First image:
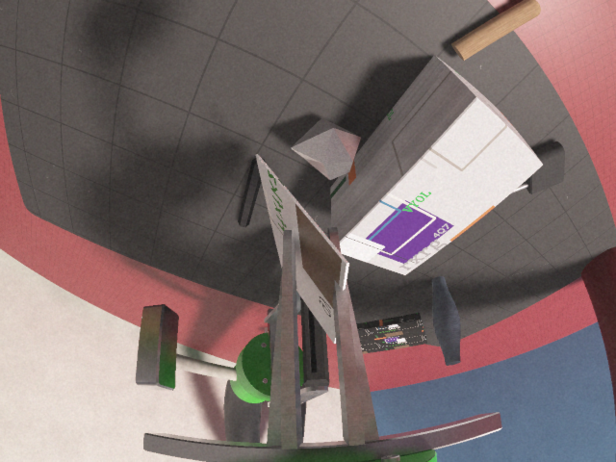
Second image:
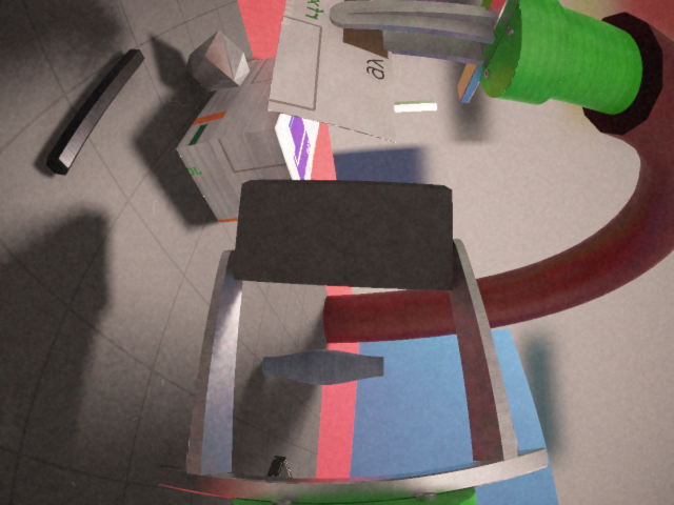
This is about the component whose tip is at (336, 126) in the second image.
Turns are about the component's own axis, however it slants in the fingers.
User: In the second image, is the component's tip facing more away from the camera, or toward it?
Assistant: toward

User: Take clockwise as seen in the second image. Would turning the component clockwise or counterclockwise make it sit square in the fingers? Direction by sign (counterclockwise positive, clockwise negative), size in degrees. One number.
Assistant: 30
